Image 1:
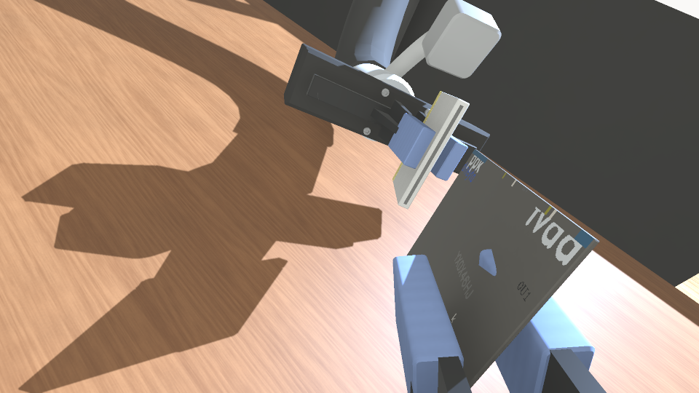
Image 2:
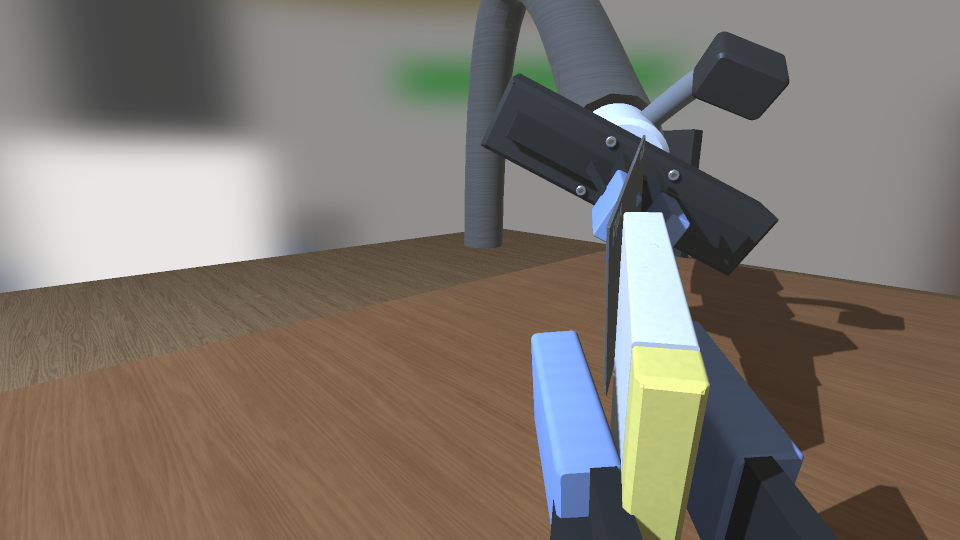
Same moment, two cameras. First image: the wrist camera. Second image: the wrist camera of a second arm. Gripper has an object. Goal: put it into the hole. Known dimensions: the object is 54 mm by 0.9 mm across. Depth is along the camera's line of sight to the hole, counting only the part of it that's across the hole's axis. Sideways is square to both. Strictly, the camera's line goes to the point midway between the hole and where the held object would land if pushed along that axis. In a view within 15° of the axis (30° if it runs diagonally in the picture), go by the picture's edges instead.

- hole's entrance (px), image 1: (431, 158)
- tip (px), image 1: (439, 205)
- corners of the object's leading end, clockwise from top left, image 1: (472, 151), (474, 152), (410, 253), (408, 252)
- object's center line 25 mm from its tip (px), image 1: (446, 228)
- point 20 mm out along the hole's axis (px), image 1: (440, 170)
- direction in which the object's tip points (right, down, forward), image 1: [0.16, -0.29, 0.94]
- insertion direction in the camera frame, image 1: [0.05, -0.39, 0.92]
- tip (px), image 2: (606, 321)
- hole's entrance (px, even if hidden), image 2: (631, 356)
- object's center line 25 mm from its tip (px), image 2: (619, 274)
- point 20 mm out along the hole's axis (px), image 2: (627, 302)
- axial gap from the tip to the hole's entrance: 29.2 mm
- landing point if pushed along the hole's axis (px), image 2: (605, 400)
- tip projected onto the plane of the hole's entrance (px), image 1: (427, 182)
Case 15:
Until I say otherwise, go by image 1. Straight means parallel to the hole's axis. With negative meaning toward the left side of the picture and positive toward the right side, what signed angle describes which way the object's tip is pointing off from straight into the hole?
+3°
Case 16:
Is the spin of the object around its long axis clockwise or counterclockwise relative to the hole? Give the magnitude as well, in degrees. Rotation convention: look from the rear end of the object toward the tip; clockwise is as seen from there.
1° clockwise
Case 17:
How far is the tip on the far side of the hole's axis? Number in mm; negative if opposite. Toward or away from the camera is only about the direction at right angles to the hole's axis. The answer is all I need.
10.0
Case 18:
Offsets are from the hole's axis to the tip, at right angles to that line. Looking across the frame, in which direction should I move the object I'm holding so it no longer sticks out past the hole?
To the right.
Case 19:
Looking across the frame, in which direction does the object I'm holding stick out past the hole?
To the left.
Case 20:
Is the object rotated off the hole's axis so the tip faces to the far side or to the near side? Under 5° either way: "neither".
far side
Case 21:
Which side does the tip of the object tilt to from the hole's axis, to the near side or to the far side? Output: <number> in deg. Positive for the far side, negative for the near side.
8
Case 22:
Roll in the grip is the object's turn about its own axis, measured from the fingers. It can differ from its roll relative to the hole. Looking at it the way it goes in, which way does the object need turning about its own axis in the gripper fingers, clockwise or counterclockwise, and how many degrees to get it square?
32° counterclockwise
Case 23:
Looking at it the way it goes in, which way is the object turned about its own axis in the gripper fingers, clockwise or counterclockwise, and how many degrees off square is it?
32° clockwise
